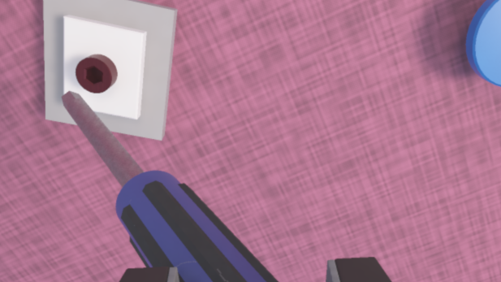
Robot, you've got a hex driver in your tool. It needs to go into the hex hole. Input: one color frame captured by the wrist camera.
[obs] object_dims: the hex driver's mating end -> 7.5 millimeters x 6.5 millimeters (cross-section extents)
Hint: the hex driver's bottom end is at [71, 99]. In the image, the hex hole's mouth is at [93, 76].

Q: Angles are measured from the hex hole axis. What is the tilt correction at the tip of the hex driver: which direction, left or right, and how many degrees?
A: Right, 32°

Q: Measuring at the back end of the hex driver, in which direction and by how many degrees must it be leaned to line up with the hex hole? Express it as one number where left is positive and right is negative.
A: +32°

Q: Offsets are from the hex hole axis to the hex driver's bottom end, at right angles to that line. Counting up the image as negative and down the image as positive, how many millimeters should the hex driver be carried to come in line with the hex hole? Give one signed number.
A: -0.8 mm

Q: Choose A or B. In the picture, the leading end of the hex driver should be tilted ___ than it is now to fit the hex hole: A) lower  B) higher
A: A

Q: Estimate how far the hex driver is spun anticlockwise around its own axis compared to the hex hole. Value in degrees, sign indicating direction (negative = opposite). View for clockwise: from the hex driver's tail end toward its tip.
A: 12

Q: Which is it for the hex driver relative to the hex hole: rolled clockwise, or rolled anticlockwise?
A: Anticlockwise

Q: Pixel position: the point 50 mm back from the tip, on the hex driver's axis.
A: [111, 151]

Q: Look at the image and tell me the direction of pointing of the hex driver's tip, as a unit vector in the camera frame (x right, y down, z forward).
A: [-0.57, -0.48, 0.67]

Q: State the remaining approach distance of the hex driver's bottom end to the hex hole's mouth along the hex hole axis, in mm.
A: 39.3 mm

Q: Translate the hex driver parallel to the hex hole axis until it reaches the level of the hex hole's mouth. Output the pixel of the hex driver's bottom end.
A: [101, 77]
